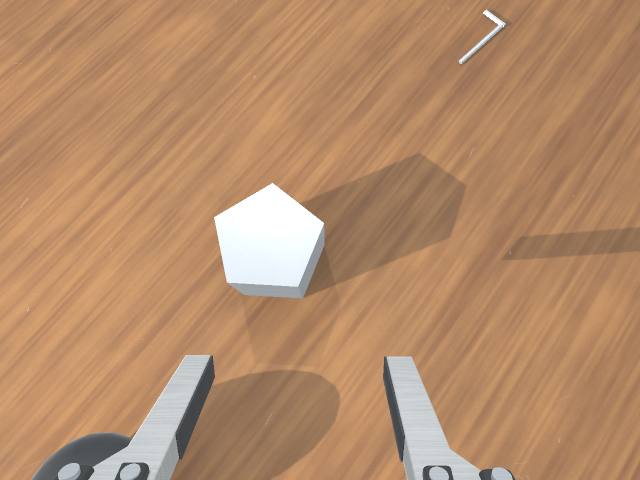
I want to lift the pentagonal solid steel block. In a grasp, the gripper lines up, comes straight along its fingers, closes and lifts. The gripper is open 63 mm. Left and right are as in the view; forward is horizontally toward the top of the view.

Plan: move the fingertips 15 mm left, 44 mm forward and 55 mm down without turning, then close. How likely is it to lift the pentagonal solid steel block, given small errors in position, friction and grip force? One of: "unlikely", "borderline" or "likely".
borderline
